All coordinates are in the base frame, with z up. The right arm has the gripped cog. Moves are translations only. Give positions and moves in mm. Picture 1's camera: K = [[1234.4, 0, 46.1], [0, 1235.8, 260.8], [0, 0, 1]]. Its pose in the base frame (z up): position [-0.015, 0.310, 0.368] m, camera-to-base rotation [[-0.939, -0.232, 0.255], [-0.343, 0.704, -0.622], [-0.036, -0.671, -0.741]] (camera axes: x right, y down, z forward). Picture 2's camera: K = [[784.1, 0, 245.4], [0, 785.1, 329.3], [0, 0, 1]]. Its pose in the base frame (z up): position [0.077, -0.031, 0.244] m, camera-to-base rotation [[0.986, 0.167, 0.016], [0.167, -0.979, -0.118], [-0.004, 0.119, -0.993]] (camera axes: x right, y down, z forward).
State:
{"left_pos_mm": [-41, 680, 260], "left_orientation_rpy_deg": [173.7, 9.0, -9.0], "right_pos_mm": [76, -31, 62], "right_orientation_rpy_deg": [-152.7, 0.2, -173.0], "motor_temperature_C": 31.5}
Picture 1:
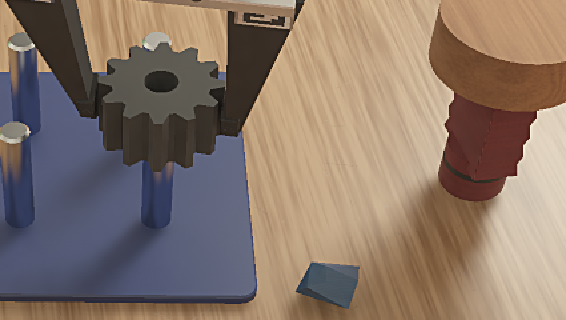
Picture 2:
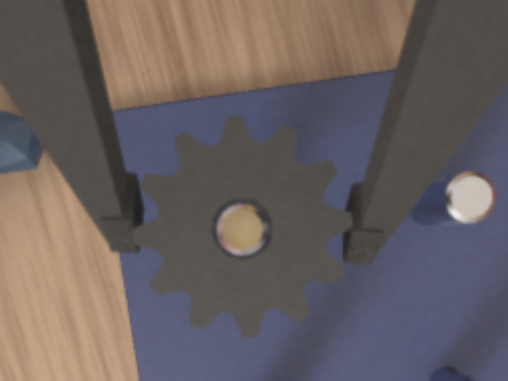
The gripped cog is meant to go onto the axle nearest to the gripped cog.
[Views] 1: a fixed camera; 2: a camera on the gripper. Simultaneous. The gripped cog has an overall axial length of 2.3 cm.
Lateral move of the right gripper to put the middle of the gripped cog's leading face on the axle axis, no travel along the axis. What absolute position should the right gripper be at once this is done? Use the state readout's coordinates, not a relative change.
[76, -31, 62]
